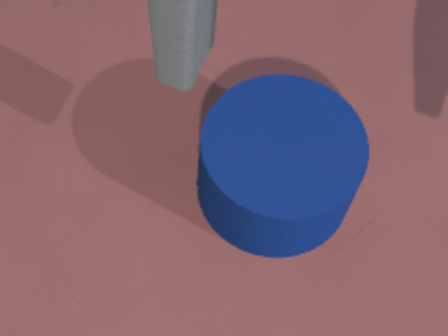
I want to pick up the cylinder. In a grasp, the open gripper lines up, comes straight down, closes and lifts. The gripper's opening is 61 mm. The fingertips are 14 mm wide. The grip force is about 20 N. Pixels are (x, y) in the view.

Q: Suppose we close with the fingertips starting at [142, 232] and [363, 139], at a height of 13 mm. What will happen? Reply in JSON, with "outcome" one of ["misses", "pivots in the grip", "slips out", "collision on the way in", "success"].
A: {"outcome": "success"}
